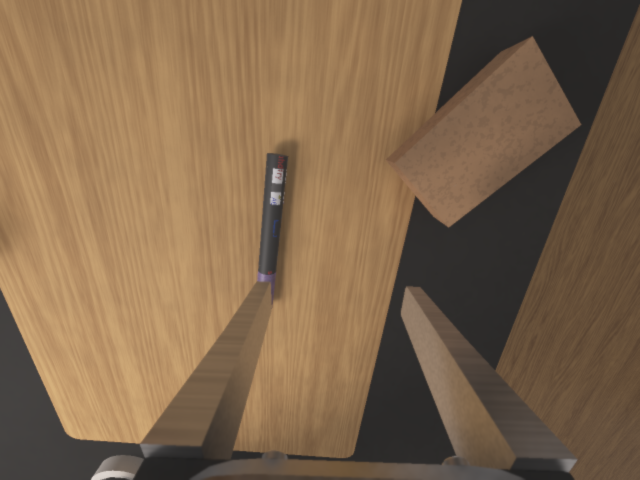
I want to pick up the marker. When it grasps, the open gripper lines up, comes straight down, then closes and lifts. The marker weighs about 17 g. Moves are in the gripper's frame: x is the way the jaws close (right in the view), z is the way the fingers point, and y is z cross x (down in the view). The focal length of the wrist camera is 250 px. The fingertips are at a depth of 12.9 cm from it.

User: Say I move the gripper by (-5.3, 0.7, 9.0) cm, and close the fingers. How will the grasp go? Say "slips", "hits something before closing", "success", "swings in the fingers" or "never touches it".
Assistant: success
